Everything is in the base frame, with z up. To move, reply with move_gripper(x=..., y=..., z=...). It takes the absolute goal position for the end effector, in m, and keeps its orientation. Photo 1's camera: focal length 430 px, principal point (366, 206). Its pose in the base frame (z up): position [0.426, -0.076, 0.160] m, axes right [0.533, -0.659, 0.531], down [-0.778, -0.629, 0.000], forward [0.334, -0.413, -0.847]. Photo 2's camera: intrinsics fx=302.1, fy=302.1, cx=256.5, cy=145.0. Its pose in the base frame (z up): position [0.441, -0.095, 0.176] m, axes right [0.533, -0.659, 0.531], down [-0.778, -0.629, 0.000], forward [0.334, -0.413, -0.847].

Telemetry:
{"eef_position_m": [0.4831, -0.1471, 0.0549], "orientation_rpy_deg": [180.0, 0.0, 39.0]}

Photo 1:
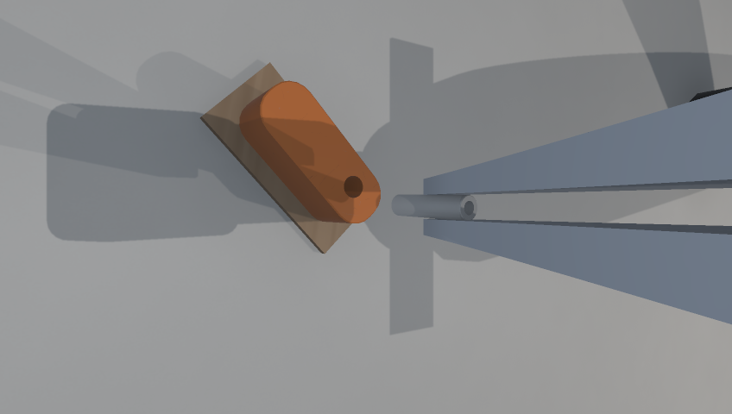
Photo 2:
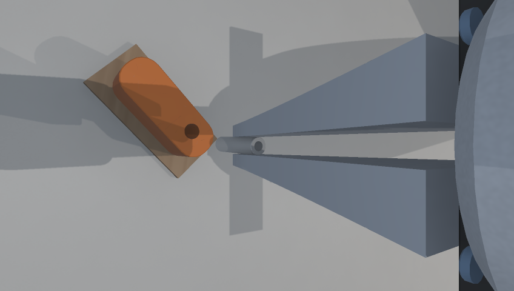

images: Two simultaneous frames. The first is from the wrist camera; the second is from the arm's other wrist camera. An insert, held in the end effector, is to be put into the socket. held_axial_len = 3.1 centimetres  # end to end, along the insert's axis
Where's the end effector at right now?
[0.4831, -0.1471, 0.0549]
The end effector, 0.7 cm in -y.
move_gripper(x=0.4831, y=-0.1541, z=0.0549)
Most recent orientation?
[180.0, 0.0, 39.0]
